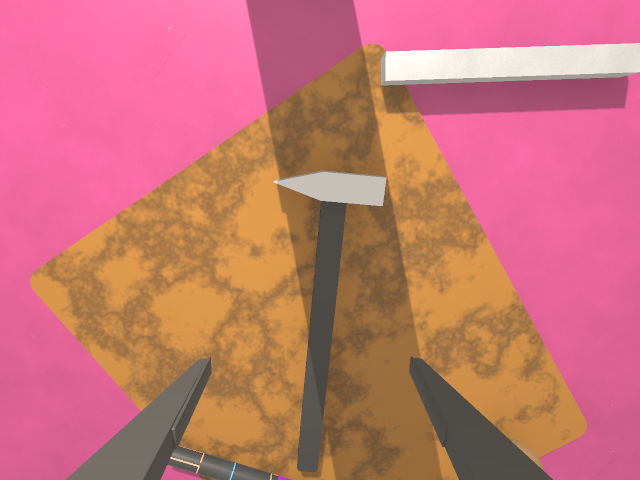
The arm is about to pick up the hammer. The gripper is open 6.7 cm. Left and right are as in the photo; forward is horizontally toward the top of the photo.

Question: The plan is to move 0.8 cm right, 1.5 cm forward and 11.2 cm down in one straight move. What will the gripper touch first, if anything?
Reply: Nothing
